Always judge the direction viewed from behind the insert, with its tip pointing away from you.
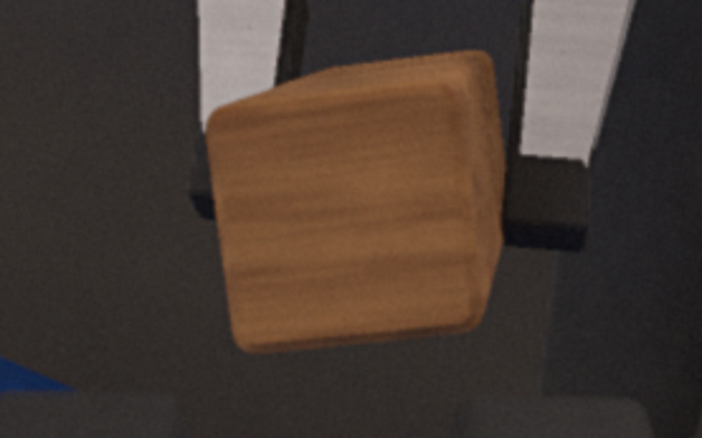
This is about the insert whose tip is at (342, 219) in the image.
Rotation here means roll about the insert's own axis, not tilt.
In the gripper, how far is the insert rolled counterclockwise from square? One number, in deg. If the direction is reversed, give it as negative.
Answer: -12
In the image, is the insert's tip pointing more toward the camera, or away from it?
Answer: Toward
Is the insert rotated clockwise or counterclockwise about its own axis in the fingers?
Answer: Clockwise
